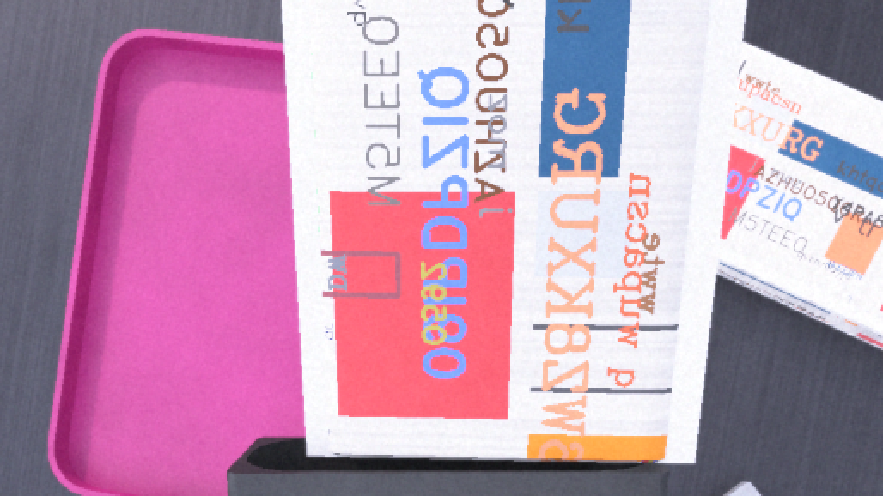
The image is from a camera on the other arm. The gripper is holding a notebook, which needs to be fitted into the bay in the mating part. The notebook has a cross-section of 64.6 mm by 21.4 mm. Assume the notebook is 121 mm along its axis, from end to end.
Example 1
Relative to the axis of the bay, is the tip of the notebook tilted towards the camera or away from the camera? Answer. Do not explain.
away

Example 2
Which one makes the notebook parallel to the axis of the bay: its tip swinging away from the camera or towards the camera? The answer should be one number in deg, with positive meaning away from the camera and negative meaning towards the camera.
-7

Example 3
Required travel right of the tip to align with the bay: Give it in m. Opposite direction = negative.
-0.0084

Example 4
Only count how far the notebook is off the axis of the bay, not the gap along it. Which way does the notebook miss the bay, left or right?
right

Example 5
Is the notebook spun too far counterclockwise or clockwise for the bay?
Clockwise

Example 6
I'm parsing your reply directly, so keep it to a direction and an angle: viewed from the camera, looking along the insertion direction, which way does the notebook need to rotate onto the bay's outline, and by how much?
counterclockwise 3°

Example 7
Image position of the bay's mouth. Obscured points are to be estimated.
(446, 453)

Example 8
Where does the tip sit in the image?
(494, 439)

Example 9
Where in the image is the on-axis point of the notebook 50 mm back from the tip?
(502, 133)

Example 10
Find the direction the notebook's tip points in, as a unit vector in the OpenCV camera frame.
[0.00, 0.93, 0.38]

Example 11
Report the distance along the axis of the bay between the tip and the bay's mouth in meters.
0.0023 m

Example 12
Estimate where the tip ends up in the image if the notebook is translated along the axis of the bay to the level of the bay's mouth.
(494, 452)

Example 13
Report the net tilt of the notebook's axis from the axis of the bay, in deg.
7°
